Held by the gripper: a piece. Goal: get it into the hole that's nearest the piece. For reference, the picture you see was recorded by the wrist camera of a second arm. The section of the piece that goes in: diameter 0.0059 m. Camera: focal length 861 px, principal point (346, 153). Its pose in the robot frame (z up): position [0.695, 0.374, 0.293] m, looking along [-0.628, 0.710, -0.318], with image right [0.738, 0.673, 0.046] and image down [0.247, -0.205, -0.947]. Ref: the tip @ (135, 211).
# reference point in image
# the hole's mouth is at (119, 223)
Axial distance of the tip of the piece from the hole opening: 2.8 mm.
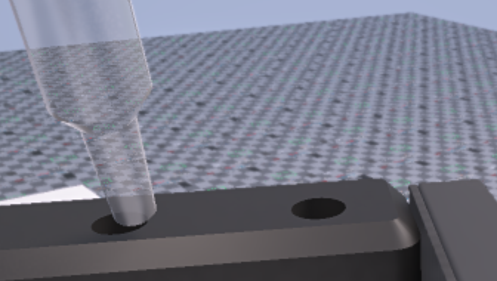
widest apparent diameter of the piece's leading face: 43 px
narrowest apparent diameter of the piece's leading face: 26 px
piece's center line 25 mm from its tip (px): (74, 9)
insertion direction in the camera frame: [0.04, 0.94, 0.33]
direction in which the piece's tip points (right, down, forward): [0.08, 0.80, 0.60]
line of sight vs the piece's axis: 52.2°
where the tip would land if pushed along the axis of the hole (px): (138, 234)
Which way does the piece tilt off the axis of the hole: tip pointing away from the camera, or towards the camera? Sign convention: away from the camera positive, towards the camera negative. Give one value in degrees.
16.2
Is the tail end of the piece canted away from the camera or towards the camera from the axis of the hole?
towards
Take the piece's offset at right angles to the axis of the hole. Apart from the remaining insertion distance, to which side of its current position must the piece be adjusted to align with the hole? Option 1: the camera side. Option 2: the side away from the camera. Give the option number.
2
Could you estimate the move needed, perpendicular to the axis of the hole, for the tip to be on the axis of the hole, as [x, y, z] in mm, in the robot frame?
[-4.5, 0.6, -0.2]
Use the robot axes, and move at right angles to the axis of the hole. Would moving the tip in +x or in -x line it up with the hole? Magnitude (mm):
-x, 5 mm
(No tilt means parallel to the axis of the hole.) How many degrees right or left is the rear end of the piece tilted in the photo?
7.0° left.
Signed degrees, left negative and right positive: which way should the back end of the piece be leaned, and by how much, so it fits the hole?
+7.0°
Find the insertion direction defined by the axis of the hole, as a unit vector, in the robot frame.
[0.06, 0.07, -1.00]
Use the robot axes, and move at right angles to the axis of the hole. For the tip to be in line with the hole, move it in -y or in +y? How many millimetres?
+y, 1 mm
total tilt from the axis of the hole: 17.6°
